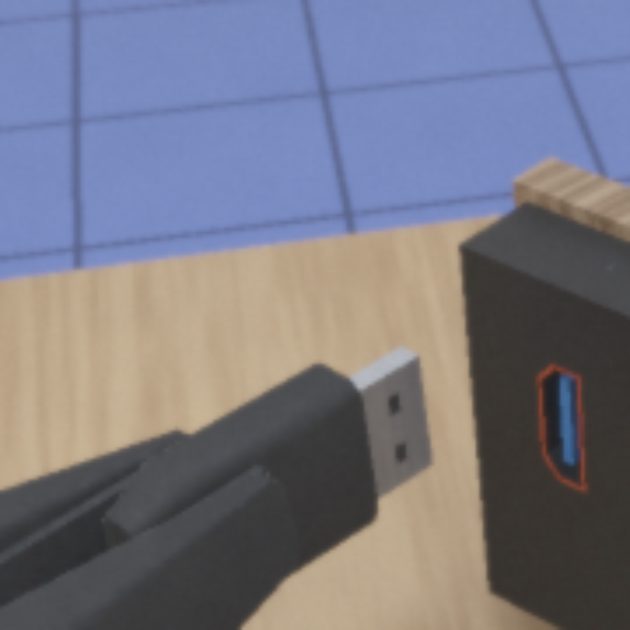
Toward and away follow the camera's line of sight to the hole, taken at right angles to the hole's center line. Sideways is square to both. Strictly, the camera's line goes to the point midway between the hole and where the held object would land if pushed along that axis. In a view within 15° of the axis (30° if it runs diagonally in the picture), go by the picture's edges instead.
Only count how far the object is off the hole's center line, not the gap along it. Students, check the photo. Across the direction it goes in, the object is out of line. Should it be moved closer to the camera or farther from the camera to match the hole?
Closer

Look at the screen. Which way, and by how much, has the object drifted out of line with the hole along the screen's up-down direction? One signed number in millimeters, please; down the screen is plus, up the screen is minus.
-11.3 mm

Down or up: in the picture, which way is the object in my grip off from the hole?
up

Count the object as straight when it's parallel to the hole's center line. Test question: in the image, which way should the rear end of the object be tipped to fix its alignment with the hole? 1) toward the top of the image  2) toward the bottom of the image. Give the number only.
2

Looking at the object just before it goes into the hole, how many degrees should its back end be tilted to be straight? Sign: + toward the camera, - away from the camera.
+3°

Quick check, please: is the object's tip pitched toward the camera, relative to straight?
Yes

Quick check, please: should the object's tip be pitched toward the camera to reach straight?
No
